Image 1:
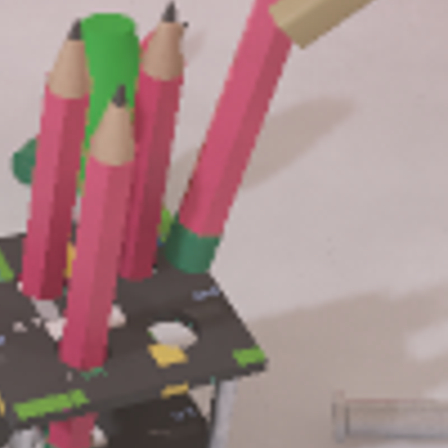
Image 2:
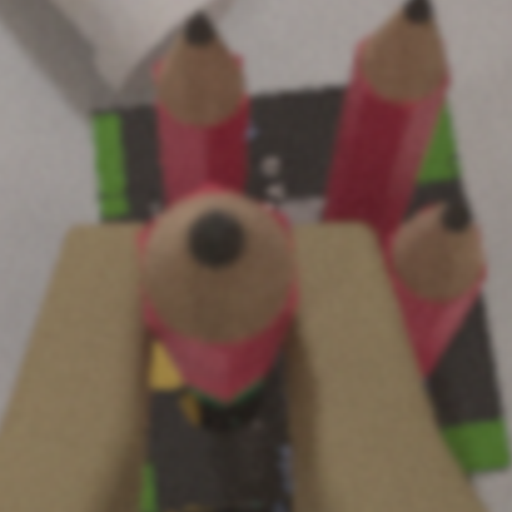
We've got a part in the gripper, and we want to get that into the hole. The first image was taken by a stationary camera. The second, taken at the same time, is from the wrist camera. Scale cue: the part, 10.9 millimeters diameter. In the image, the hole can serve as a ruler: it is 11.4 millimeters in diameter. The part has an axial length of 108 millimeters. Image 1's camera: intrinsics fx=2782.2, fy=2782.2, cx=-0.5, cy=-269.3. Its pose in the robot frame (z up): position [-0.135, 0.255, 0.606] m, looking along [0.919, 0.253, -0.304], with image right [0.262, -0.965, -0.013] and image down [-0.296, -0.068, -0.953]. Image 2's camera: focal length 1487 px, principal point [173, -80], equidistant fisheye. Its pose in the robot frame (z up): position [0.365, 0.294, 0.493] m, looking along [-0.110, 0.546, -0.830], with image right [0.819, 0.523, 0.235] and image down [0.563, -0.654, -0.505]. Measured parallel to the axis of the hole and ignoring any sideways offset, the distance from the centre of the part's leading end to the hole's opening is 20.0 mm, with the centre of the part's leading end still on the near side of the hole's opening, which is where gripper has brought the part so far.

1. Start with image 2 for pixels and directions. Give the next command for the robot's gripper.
Swing the part's rear end 9 degrees toward the top of the picture, pivoting on its leading end. Then guide it straight in.

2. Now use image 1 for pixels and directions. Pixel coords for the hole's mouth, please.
[174, 328]

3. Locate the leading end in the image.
[186, 259]

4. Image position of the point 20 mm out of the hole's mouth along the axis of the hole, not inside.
[186, 258]

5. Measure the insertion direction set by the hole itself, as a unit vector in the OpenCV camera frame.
[-0.09, 0.85, 0.52]

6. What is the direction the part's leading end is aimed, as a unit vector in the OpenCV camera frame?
[-0.25, 0.84, 0.48]

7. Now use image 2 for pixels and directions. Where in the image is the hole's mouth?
[222, 392]

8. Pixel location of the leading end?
[222, 360]

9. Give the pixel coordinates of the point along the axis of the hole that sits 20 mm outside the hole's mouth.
[222, 360]

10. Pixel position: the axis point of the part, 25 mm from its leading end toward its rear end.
[221, 345]

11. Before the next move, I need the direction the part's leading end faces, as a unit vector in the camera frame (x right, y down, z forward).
[0.03, 0.35, 0.94]

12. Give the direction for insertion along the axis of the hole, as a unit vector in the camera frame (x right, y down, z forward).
[0.03, 0.50, 0.87]

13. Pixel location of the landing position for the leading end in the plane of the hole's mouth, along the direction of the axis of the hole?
[221, 392]

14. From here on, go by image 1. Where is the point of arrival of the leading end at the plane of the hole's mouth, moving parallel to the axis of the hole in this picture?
[174, 328]
